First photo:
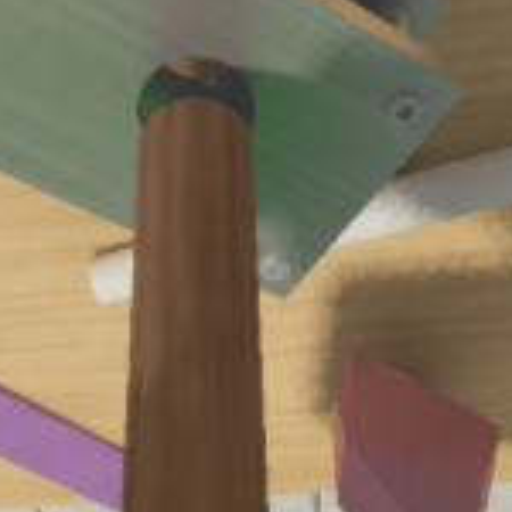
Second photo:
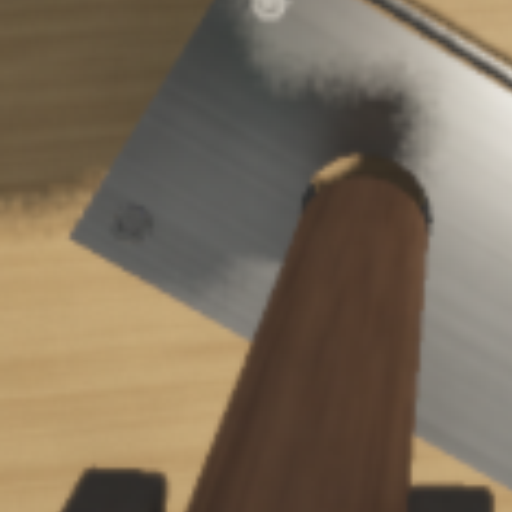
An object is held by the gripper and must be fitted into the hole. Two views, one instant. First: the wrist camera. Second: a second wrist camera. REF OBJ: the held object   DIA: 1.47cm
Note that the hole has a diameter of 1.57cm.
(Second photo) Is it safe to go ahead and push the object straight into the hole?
Yes. It's lined up and straight, so push it straight in.
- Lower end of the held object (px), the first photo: x=195, y=151
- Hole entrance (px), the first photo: x=196, y=113
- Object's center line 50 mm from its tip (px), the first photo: x=195, y=469
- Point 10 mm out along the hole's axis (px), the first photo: x=194, y=165
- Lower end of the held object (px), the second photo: x=362, y=240
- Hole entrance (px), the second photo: x=365, y=219
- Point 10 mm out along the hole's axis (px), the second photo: x=361, y=248
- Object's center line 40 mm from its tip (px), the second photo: x=322, y=417
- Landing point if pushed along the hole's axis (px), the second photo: x=365, y=219
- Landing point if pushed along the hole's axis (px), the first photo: x=196, y=113
